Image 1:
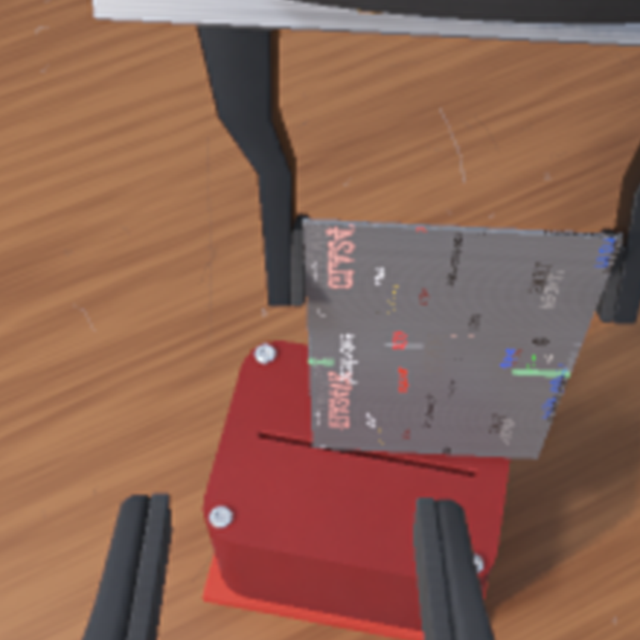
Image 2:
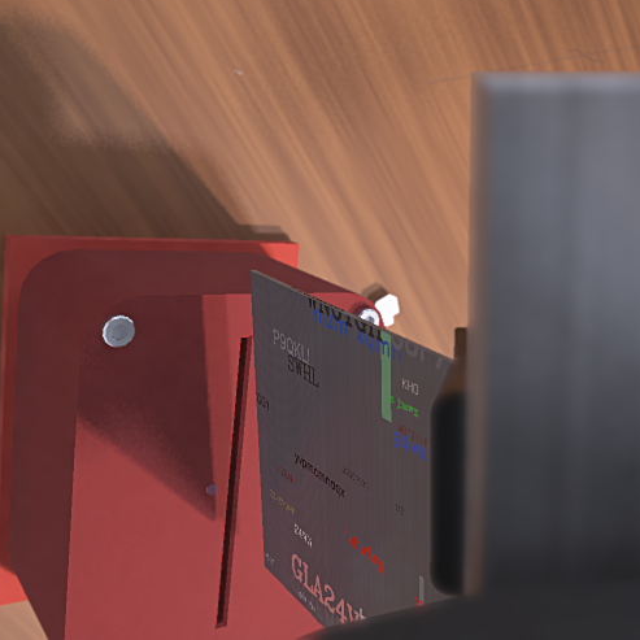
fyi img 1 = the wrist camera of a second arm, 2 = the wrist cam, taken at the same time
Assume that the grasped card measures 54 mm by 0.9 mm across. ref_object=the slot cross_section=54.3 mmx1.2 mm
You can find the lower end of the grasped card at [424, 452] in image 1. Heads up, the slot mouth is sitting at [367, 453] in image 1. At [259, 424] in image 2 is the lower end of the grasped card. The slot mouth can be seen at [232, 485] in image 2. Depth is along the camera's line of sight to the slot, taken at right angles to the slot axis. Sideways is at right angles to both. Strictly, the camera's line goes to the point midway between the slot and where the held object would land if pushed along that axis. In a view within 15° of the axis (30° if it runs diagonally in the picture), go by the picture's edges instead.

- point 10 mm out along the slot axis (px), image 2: [257, 508]
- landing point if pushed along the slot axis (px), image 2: [241, 410]
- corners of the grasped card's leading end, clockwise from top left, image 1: [318, 445], [531, 455], [531, 459], [318, 448]
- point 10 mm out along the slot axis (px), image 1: [368, 435]
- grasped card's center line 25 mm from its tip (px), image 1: [433, 402]
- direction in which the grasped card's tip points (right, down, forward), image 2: [-0.58, -0.21, 0.79]
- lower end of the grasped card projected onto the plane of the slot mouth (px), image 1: [422, 464]
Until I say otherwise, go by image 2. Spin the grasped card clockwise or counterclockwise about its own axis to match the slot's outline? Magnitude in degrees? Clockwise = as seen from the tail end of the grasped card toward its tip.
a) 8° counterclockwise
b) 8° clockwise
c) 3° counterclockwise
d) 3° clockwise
b
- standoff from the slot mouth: 7 mm
